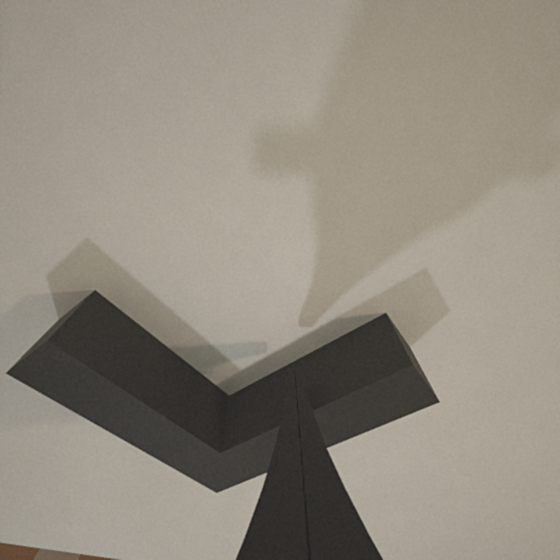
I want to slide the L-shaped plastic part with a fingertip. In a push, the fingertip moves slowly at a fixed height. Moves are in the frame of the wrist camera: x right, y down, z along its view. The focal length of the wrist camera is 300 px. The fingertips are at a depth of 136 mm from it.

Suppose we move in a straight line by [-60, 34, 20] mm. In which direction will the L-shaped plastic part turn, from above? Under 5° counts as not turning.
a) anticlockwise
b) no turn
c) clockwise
b

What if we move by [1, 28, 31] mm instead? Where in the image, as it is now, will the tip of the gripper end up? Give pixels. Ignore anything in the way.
[293, 407]
